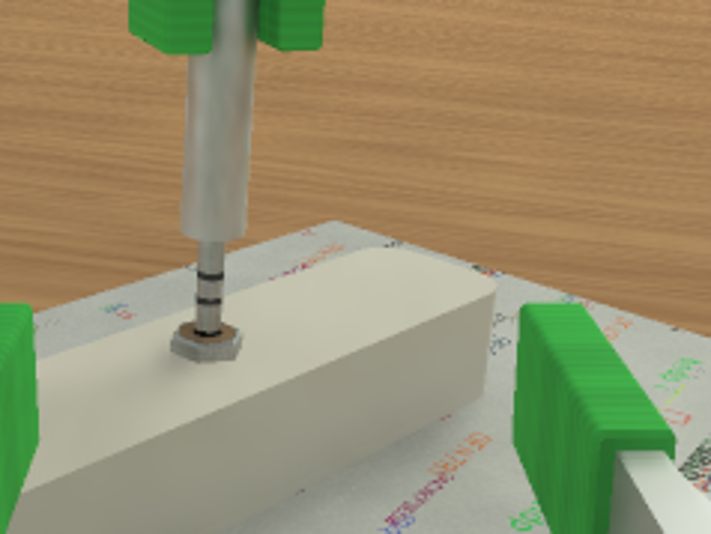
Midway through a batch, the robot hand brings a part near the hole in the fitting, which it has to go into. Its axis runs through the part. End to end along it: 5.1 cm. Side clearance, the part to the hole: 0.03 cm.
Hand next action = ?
It's lined up and straight, so push it straight in.
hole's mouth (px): [207, 331]
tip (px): [207, 330]
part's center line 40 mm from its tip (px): [223, 31]
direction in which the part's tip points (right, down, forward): [-0.06, 0.93, 0.35]
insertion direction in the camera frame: [-0.05, 0.93, 0.35]

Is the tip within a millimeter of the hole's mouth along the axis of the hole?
yes
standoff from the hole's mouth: 0.2 mm
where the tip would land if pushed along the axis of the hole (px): [207, 331]
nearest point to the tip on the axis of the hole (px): [207, 330]
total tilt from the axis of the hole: 0°
